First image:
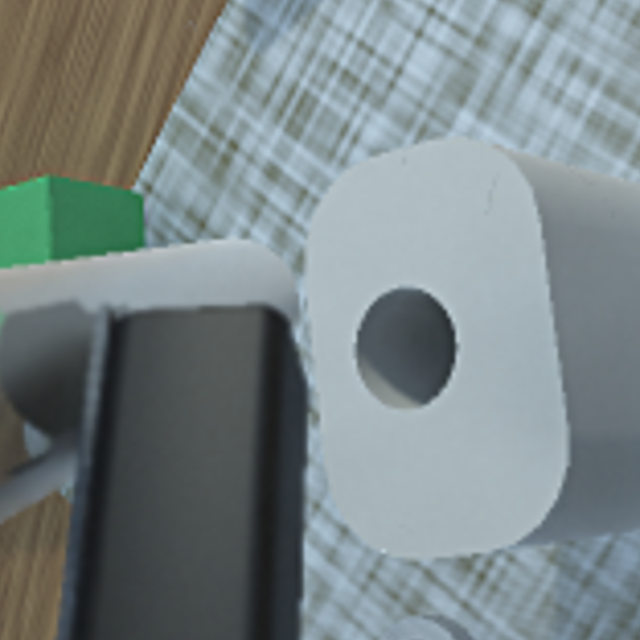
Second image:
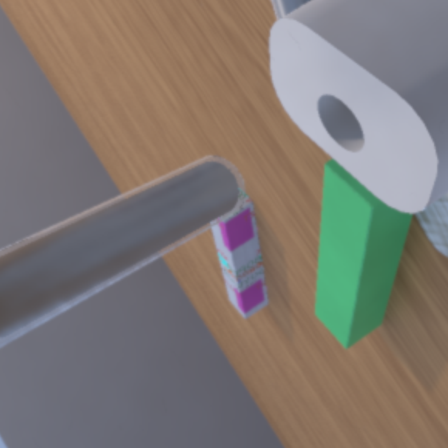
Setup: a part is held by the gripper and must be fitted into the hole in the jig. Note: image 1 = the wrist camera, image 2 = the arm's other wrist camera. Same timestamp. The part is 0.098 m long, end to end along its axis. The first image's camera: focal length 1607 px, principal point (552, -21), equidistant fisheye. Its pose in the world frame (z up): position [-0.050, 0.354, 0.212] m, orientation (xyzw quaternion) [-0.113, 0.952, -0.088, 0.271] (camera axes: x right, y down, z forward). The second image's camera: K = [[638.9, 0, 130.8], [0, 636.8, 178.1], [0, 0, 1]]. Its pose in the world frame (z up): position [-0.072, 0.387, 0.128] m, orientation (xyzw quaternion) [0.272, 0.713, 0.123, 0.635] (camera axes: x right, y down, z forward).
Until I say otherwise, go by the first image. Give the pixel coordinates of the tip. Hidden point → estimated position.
(236, 303)

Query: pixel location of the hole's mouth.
(404, 348)

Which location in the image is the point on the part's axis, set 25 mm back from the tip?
(179, 324)

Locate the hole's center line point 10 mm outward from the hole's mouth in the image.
(350, 344)

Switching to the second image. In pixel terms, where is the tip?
(221, 184)

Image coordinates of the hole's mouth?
(340, 123)

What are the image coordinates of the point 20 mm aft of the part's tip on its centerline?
(152, 219)

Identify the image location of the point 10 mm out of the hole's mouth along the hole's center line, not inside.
(300, 148)

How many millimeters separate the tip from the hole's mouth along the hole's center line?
27 mm

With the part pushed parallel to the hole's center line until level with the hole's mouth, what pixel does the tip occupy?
(328, 116)

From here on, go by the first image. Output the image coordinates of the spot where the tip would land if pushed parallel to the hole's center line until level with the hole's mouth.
(397, 320)

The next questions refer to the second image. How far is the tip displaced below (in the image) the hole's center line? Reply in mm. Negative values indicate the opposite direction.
-2

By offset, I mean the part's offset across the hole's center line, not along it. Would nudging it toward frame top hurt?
Yes

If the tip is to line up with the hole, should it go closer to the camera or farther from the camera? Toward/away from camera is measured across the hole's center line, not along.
Closer

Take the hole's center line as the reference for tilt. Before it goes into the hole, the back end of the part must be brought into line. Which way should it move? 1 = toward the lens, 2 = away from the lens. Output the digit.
2

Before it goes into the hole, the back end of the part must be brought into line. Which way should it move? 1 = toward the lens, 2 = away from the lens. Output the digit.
2

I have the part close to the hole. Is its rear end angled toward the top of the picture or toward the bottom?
Top

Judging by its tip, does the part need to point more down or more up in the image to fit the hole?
up

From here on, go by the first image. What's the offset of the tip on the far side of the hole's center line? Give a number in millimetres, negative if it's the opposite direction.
1

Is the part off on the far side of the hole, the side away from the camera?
Yes
